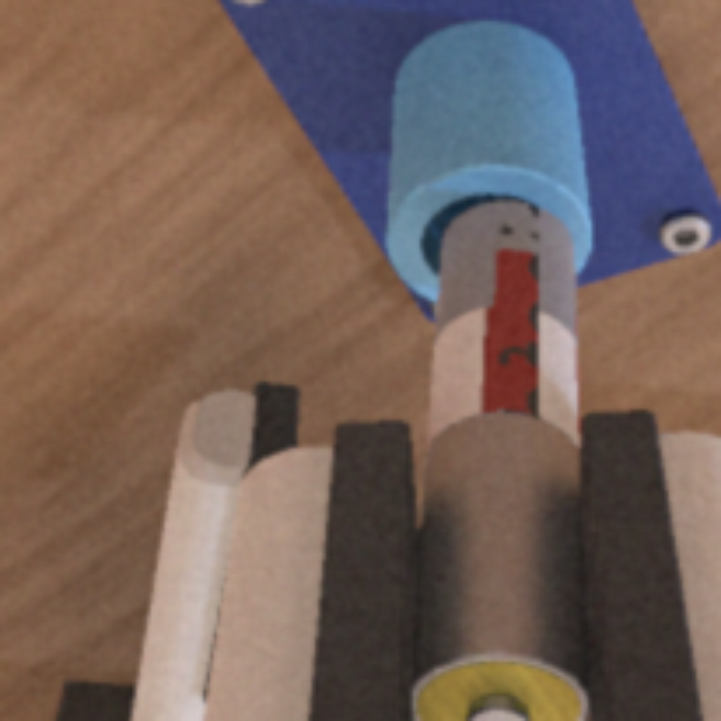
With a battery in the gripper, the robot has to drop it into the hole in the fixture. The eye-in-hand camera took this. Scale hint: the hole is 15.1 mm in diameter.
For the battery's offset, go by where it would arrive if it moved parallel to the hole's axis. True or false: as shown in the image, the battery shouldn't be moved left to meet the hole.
False
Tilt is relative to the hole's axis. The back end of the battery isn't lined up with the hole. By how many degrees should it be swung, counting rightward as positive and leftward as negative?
+3°
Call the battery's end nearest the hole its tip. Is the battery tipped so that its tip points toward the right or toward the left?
Its tip points toward the right.
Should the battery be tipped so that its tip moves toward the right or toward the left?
Its tip should move toward the left.
